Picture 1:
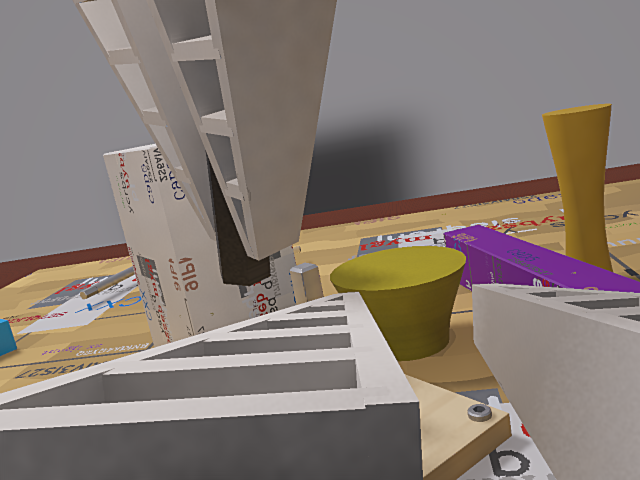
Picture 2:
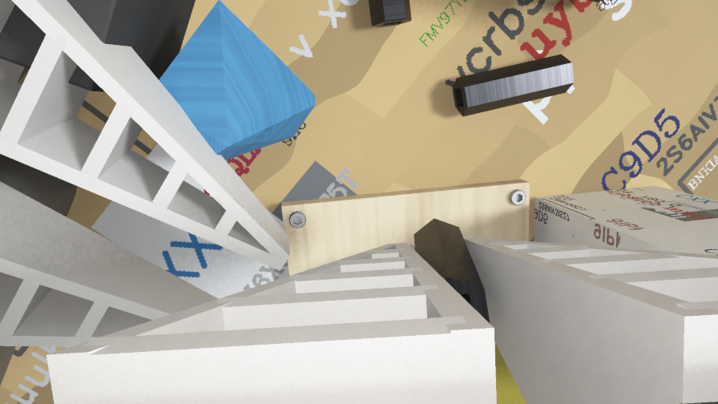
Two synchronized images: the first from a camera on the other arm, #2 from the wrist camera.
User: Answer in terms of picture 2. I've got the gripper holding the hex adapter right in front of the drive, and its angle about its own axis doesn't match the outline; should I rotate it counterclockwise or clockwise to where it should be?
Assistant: Rotate it 8° clockwise.
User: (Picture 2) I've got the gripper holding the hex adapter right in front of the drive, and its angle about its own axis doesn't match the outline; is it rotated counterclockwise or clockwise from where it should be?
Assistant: It's rotated 8° counterclockwise from where it should be.
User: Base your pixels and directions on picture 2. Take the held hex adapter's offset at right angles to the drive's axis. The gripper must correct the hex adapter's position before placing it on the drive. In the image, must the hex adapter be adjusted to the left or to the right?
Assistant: To the right
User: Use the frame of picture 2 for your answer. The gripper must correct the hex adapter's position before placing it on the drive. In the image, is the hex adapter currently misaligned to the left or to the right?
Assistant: To the left
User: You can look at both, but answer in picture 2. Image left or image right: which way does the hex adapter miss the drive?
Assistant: Image left
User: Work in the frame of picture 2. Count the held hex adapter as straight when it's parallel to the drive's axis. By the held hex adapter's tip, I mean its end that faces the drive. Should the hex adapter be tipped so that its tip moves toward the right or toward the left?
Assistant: Its tip should move toward the left.
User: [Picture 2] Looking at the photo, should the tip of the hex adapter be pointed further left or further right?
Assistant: It should be pointed further left.
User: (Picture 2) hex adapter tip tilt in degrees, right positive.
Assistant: 13
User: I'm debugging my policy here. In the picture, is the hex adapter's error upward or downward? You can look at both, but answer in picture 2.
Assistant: Upward
